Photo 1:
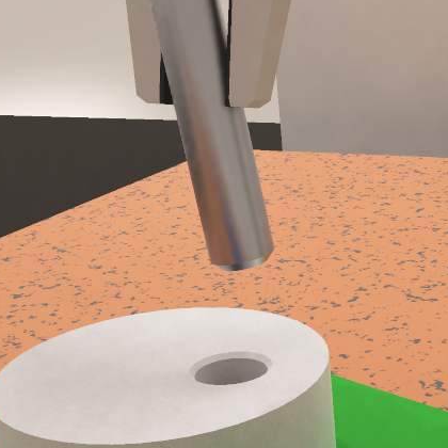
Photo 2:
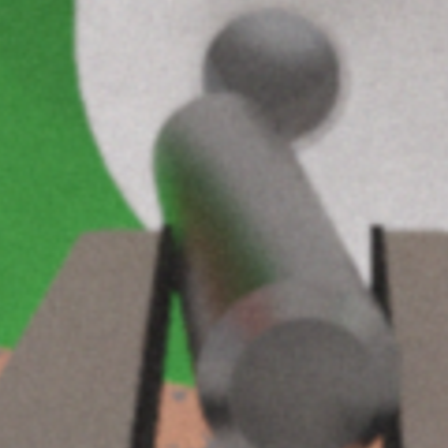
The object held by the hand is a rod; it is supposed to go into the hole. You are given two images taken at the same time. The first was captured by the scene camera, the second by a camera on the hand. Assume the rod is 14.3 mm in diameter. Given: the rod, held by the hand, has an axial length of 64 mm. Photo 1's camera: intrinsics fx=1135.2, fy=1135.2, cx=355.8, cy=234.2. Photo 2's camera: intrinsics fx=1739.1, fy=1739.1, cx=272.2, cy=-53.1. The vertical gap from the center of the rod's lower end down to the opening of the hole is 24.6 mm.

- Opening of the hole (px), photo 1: [230, 367]
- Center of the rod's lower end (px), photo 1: [244, 263]
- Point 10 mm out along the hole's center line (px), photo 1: [226, 326]
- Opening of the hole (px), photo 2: [270, 80]
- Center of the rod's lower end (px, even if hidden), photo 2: [218, 155]
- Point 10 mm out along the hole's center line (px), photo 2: [269, 100]
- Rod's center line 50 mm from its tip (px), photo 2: [278, 321]
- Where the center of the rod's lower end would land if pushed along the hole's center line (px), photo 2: [228, 99]
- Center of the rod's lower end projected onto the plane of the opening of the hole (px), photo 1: [254, 367]
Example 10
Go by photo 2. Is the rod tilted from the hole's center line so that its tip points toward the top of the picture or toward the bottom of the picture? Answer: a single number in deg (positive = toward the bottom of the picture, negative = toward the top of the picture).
1
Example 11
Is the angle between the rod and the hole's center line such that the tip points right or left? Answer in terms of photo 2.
Left
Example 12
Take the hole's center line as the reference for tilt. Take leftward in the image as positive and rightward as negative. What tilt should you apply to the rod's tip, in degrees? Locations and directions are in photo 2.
-8°
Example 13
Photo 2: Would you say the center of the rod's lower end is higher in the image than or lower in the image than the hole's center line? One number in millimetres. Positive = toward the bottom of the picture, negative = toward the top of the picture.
2.3
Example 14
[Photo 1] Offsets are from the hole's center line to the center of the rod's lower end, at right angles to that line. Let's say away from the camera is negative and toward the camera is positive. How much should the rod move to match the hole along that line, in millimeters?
-1.3 mm
